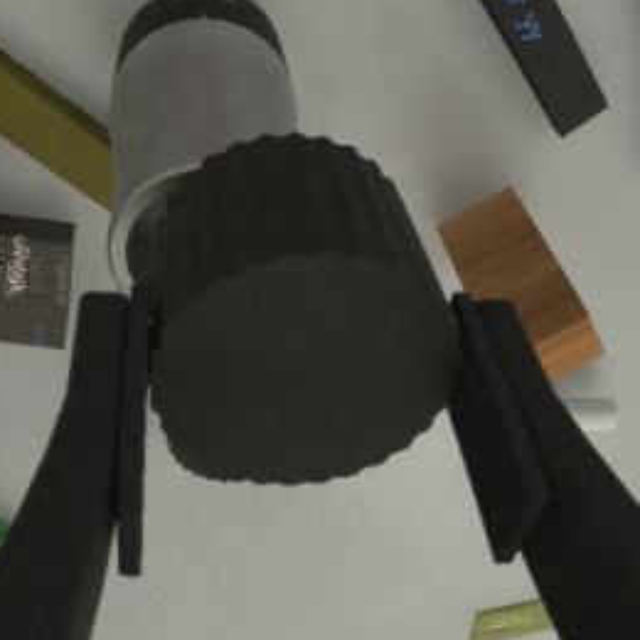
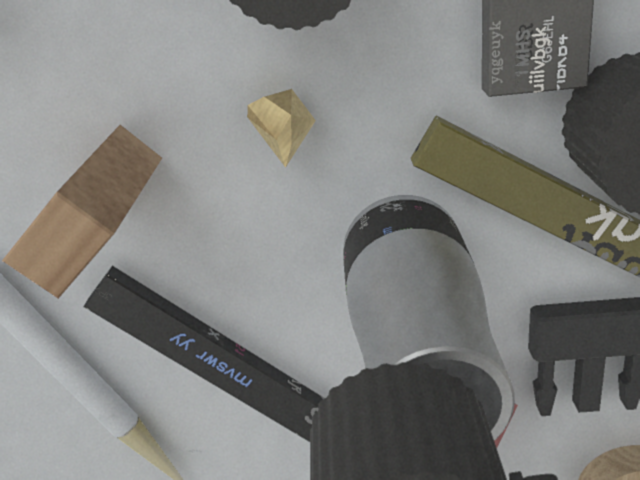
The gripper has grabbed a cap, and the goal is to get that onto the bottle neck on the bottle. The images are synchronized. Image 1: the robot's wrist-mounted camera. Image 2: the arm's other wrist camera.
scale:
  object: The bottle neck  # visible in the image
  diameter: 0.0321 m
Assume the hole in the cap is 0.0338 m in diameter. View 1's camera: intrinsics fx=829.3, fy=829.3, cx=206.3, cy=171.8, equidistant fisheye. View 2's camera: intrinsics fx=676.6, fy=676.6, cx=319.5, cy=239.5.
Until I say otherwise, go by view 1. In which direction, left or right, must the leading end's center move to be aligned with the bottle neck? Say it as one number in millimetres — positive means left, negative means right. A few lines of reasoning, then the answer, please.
Leading end at (282,248), bottle neck at (210,255)
Gap along the axis ≈ 2.0 mm
Pushed straight on, it lands at (281,241)
Its miss has a component of 71.6 px right
Scale that way ≈ 6.53 px/mm
Offset = 71.6 / 6.53 = 11.0 mm
Answer: 11.0

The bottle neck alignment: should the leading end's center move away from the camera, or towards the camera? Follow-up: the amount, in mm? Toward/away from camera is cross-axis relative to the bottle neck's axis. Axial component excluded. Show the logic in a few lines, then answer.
View 1: leading end at (282,248), bottle neck at (210,255)
View 2: leading end at (397,432), bottle neck at (442,408)
Let g be the gap along the axis, d the offset away from view 1's camera, and s the offset to the right in view 1
s ≈ 11.0 mm
In view 1 it looks -0.4 mm out along the axis: 0.59 g + 0.81 d - 0.06 s = -0.4
In view 2 it looks 2.9 mm out along the axis: 0.65 g - 0.75 d + 0.08 s = 2.9
Solving: g = 1.9 mm, d = -1.1 mm
Answer: Away, 1.1 mm

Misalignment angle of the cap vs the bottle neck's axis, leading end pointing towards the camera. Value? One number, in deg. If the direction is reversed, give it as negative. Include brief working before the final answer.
Leading end at (282,248)
20 mm back along its center line: (298,332)
If it were straight, that would be at (298,336)
The difference has a component of 3.7 px towards the camera
At about 5.64 px/mm, that's 3.7 / 5.64 = 0.7 mm
Its back end leans asin(0.7 / 20) = 2° that way, so its leading end points away from the camera
Answer: -2
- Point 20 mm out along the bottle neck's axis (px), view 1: (215,342)
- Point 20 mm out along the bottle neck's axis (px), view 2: (459,476)
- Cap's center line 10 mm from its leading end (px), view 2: (403,466)
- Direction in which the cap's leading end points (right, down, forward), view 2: [-0.01, -0.46, 0.89]
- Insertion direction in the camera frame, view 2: [0.00, -0.43, 0.90]
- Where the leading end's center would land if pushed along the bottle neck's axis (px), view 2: (396,426)
